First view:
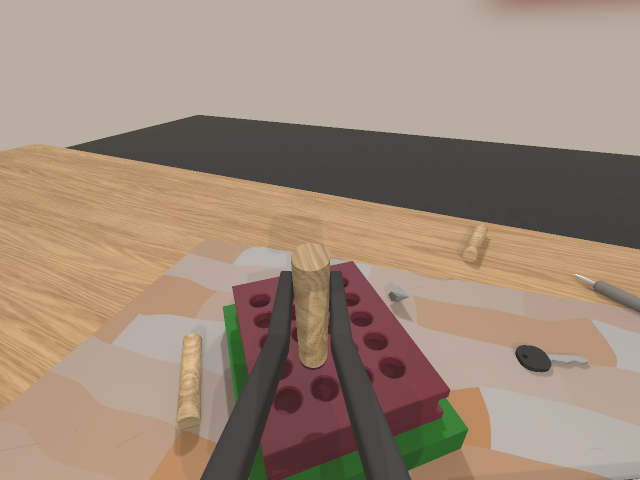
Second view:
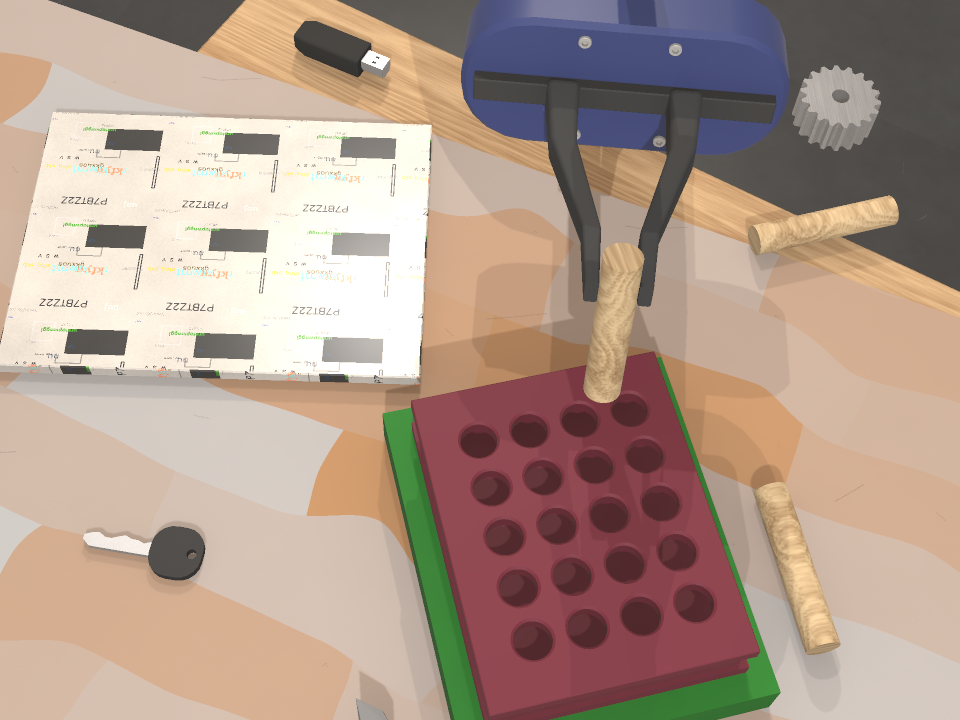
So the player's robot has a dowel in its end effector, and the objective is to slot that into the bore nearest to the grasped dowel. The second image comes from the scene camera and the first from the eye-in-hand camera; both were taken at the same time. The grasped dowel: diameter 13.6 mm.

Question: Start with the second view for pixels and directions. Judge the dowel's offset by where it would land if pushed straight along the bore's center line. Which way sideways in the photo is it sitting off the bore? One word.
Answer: right
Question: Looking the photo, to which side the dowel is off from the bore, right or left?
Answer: Right
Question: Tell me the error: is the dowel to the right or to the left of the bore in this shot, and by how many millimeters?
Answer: To the right, 5.6 millimeters
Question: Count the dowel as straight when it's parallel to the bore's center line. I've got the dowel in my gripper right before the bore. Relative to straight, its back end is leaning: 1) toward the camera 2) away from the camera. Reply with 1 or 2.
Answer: 2
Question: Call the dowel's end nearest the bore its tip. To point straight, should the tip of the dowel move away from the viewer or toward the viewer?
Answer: away
